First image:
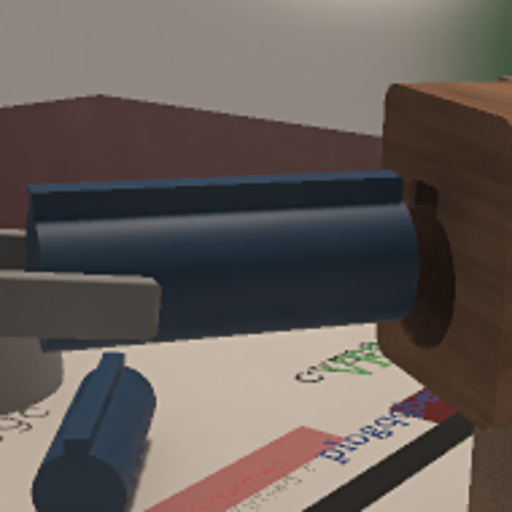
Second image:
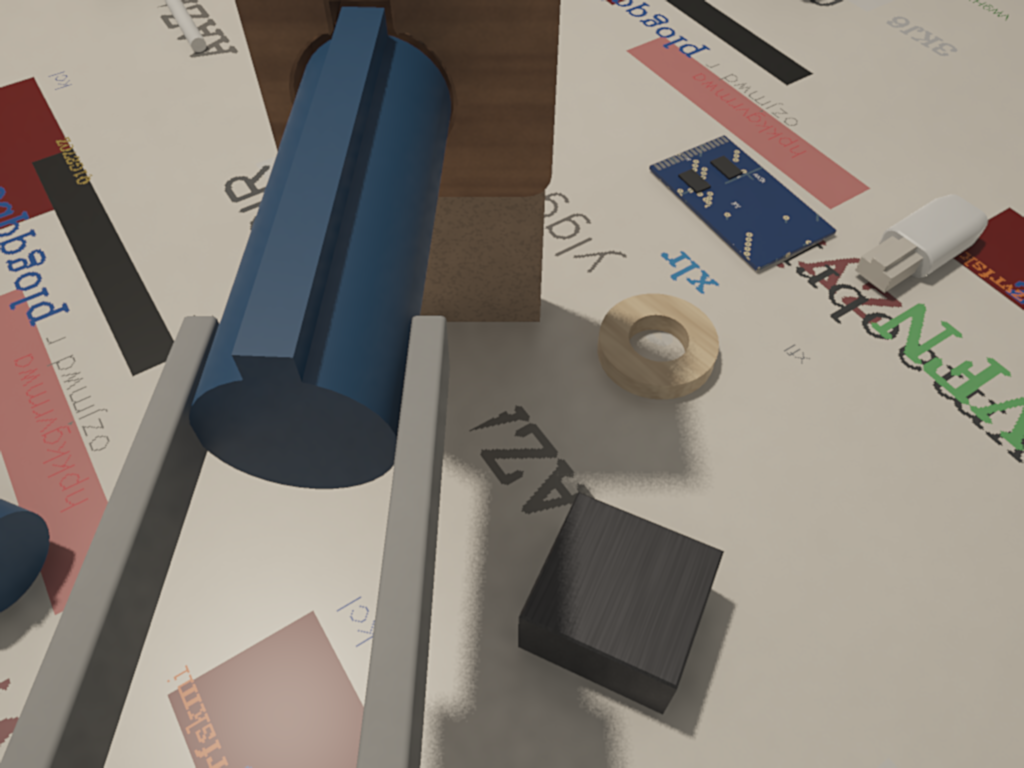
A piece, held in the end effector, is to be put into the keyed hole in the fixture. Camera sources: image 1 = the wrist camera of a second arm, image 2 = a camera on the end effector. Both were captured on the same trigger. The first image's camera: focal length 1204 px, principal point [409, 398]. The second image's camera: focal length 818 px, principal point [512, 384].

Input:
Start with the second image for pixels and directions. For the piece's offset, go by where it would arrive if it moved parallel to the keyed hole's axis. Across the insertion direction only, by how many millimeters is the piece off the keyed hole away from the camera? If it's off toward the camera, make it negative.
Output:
-5.6 mm
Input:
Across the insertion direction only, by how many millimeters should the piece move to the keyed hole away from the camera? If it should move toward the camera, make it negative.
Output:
+5.6 mm
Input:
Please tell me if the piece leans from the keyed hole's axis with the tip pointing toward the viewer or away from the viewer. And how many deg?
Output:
toward, 1 degree
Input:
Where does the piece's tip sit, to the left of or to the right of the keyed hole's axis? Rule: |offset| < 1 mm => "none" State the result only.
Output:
none
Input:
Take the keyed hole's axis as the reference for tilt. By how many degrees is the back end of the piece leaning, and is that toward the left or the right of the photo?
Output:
3°, toward the left.
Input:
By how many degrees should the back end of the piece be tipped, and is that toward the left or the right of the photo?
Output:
3°, toward the right.
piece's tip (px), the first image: [393, 257]
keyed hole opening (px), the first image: [420, 276]
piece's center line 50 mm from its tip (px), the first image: [148, 274]
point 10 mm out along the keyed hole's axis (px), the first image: [376, 280]
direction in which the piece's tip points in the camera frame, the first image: [0.92, -0.11, 0.38]
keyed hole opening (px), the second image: [374, 100]
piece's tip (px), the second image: [377, 100]
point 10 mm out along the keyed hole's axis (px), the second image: [368, 134]
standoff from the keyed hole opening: 7.5 mm
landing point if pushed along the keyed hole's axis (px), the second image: [381, 75]
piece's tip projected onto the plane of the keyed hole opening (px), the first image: [425, 254]
